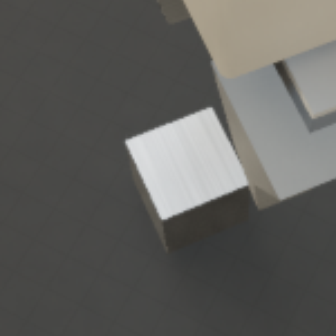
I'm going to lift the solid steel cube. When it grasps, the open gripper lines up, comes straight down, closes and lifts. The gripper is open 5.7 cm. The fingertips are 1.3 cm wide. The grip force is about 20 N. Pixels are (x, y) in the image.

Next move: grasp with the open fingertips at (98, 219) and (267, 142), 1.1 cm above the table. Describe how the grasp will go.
It's held firmly, and lifts cleanly.
